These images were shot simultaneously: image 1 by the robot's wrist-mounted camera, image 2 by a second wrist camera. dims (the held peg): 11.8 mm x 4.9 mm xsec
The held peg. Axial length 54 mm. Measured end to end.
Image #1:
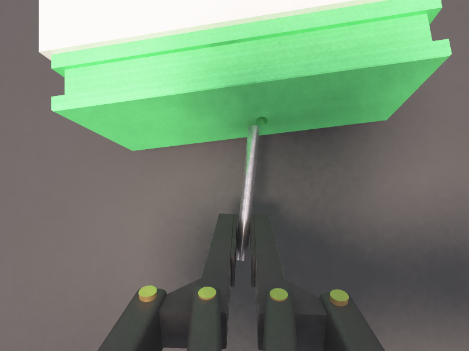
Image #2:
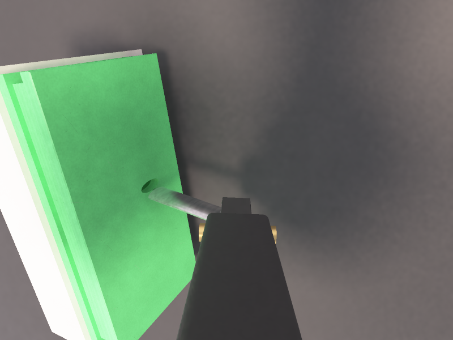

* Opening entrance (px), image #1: (261, 121)
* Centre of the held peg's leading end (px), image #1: (254, 129)
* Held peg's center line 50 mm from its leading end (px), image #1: (241, 249)
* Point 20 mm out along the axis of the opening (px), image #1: (266, 167)
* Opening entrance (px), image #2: (150, 185)
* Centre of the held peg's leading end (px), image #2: (156, 192)
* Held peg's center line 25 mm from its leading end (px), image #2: (201, 209)
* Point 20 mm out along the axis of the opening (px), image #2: (184, 190)
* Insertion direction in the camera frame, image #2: [-0.87, -0.08, 0.49]
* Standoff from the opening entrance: 2.9 mm
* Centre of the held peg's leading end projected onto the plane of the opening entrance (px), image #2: (152, 192)
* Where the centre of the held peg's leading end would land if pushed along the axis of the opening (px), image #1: (253, 122)
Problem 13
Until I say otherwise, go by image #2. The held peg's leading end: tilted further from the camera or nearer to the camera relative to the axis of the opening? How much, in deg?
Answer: Nearer, 5.6°
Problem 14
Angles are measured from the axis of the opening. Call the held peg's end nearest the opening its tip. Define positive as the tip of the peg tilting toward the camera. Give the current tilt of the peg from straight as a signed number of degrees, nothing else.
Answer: 5.6
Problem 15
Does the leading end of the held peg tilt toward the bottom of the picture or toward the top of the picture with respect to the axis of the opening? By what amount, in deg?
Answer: Up, 9.6°
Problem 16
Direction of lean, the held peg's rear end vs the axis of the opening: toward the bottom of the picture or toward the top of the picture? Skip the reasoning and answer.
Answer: Down
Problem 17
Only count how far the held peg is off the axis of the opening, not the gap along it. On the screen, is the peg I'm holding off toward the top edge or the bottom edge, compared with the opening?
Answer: bottom
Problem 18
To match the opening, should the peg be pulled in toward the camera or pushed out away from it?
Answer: Pulled in
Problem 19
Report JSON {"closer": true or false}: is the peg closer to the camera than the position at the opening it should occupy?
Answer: {"closer": false}
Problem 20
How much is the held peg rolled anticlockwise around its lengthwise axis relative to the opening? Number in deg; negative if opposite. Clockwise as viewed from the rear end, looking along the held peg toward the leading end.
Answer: -6.4
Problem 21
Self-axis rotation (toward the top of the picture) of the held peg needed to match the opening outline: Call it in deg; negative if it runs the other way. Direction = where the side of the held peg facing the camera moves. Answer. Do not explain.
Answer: -6.4
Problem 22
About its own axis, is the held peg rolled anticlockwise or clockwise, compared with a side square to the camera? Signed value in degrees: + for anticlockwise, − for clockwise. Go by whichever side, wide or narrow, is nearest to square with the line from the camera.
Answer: 32.0
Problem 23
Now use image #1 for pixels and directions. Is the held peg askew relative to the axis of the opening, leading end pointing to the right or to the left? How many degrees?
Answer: Right, 11.1°
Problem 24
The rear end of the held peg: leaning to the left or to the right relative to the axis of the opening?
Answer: Left
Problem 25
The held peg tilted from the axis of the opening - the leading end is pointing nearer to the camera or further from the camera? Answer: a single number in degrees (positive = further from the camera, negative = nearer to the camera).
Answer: -0.3
